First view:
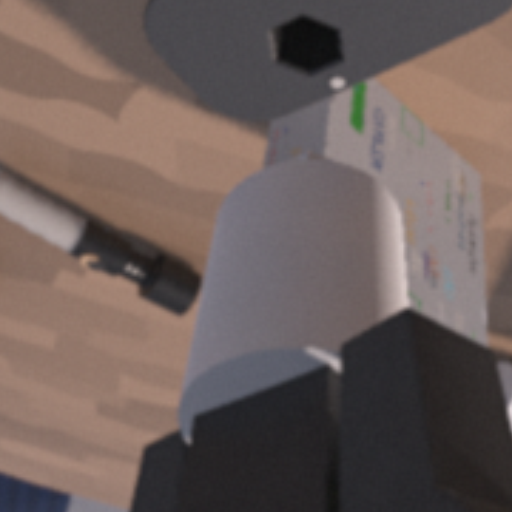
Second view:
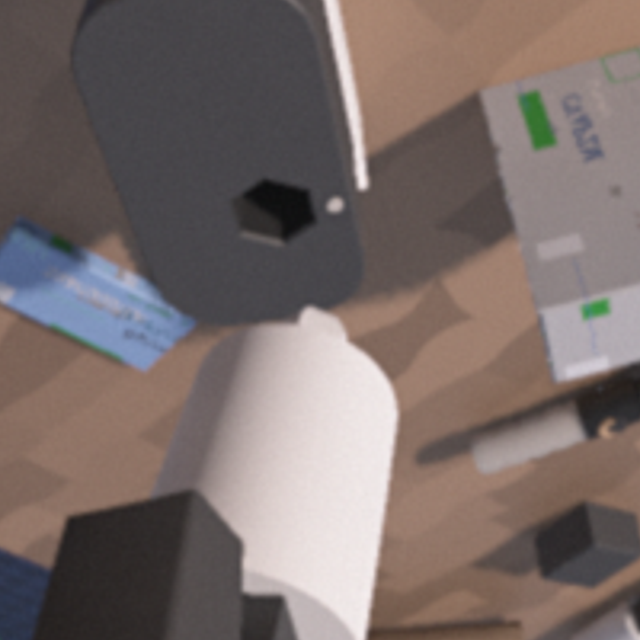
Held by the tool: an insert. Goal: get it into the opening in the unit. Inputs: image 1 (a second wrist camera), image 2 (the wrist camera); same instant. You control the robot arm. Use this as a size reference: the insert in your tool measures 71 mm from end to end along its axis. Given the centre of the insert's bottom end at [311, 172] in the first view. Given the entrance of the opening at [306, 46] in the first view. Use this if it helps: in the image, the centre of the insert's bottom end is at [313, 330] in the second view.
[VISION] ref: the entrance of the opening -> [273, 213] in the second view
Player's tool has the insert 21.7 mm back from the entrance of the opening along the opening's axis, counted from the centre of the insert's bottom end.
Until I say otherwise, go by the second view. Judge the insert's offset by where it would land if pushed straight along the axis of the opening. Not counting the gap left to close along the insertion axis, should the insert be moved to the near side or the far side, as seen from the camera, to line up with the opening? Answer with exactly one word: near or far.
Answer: far
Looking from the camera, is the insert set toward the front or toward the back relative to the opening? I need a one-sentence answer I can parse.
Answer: It is set toward the front.
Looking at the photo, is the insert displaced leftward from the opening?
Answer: No
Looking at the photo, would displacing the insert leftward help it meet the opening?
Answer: Yes
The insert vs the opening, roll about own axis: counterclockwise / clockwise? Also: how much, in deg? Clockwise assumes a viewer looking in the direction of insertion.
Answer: 0°
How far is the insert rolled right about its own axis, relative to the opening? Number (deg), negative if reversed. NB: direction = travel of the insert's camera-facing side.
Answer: 0
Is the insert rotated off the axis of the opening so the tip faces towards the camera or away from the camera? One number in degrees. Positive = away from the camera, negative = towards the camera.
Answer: 9
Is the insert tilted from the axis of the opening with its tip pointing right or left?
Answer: right
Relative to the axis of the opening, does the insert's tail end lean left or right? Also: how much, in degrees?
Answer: left, 10°
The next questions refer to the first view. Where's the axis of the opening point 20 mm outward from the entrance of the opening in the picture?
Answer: [290, 141]
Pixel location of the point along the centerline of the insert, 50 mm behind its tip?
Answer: [292, 478]
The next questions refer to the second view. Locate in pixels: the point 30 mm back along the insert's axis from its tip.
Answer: [263, 527]
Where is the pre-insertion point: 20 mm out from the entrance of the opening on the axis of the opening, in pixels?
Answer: [272, 325]
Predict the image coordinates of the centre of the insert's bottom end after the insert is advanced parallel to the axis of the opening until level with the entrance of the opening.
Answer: [309, 206]
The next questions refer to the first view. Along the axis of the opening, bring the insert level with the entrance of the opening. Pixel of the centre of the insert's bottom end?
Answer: [325, 66]
